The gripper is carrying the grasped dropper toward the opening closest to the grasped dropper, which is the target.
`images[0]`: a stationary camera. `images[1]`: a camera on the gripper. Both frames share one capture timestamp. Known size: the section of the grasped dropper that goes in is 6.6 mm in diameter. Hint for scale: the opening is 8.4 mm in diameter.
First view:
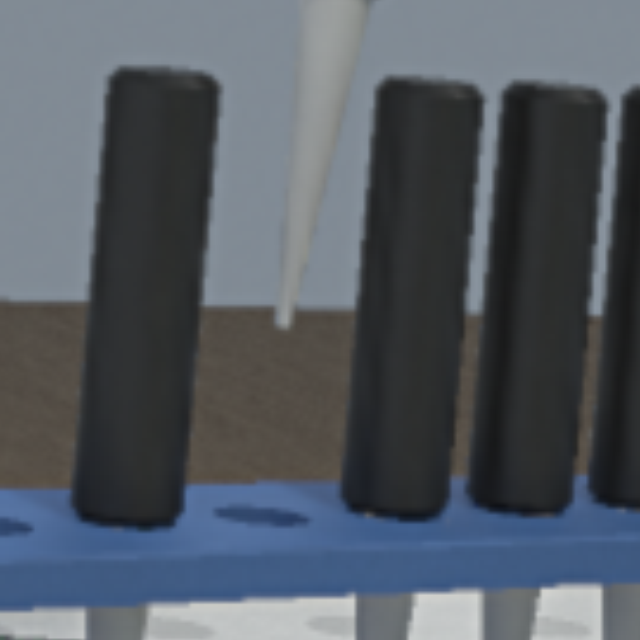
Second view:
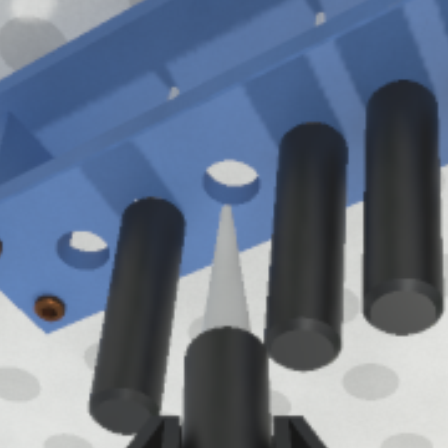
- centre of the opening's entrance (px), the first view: (261, 516)
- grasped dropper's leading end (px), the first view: (282, 326)
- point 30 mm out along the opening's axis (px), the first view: (292, 171)
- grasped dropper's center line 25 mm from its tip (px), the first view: (327, 48)
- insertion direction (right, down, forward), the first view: [-0.09, 1.00, 0.01]
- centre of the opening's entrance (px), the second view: (231, 183)
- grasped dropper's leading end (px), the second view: (226, 209)
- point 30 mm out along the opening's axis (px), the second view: (214, 337)
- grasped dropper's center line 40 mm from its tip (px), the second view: (226, 409)
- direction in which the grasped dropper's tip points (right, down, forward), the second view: [0.00, -0.69, 0.72]
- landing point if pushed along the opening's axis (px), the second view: (234, 134)
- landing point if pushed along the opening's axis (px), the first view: (267, 498)
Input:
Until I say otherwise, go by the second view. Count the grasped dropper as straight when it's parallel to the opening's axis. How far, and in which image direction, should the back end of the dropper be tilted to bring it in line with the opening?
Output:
3° to the left
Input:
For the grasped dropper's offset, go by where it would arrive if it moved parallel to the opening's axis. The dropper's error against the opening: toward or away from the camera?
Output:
Toward
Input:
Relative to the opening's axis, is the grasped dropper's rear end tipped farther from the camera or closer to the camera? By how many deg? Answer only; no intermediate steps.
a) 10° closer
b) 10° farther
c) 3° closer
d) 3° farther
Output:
a
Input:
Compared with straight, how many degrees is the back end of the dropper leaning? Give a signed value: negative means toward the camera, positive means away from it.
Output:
-10°
